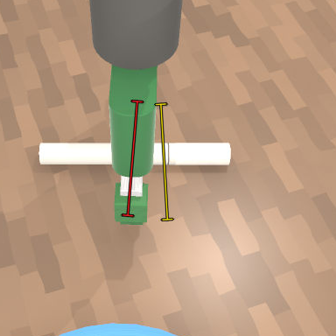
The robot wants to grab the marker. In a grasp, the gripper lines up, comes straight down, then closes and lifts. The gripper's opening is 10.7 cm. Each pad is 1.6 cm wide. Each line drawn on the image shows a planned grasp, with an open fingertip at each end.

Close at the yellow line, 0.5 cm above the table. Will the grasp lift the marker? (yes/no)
yes
